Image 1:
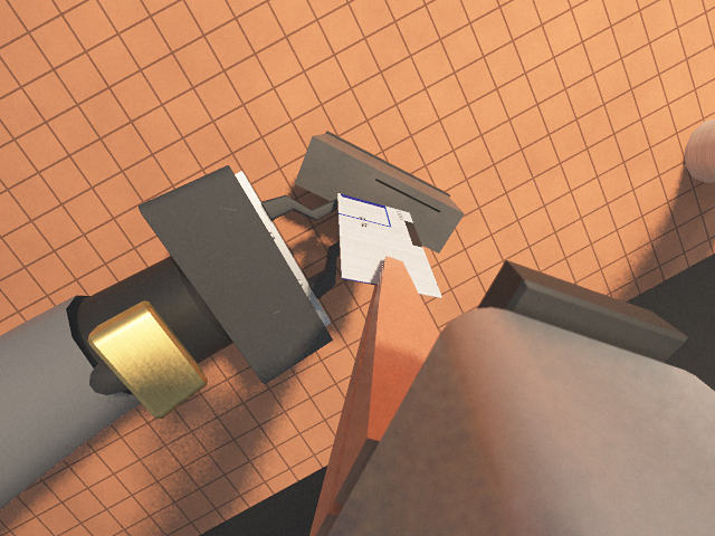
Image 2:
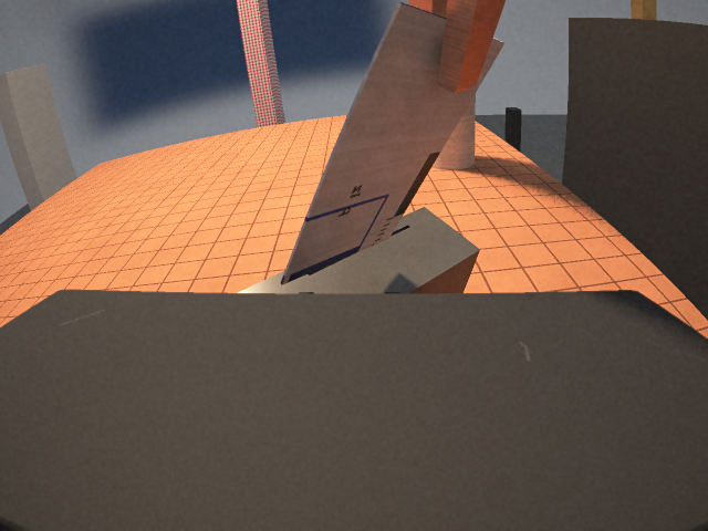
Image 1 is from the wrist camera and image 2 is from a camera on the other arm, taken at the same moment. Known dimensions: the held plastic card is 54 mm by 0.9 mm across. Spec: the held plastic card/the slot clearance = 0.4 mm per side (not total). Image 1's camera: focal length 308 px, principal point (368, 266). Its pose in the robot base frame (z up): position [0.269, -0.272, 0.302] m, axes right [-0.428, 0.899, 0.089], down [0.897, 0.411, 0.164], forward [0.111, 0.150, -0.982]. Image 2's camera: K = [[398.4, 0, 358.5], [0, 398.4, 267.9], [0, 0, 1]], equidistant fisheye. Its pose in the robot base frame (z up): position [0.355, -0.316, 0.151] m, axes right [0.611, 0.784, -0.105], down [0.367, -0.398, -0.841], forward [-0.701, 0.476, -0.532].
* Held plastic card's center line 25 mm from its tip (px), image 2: (368, 205)
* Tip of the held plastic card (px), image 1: (374, 203)
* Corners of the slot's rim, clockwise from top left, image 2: (308, 272), (406, 225), (409, 227), (310, 275)
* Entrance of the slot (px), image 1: (408, 196)
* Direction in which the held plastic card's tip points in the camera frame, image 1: [-0.10, -0.64, 0.76]
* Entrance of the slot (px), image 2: (362, 248)
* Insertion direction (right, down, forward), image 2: [-0.08, 0.70, 0.71]
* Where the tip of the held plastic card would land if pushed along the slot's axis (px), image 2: (339, 288)
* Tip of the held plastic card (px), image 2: (341, 258)
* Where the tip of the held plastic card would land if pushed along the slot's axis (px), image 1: (375, 198)

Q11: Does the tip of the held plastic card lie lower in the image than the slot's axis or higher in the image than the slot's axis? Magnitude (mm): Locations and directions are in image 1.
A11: 2 mm lower

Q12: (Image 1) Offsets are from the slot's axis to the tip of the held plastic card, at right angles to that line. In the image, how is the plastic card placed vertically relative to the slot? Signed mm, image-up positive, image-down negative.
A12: -2 mm

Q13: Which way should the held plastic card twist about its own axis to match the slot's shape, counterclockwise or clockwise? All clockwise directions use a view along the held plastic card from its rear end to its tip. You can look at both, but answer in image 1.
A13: Clockwise
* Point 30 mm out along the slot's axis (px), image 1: (412, 205)

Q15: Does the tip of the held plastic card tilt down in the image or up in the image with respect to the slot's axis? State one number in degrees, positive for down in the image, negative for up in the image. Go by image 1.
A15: -15
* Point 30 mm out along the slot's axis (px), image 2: (369, 189)

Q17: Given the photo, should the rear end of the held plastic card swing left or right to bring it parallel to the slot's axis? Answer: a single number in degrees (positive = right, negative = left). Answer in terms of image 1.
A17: -8

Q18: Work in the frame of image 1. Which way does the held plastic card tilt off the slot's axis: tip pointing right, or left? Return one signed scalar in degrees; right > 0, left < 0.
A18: -8

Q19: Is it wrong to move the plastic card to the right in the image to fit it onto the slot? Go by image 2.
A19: No

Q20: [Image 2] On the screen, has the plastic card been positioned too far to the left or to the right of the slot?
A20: It has been positioned too far to the left.
